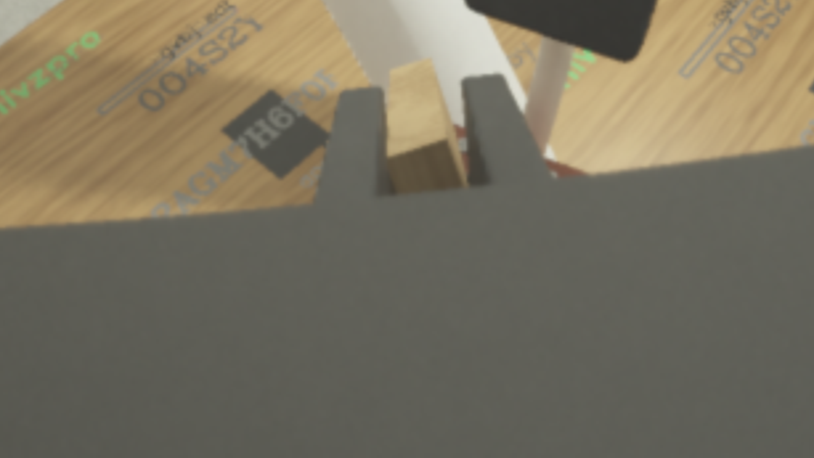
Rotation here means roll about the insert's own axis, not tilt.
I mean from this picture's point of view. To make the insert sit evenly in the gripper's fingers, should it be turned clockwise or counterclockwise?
Clockwise
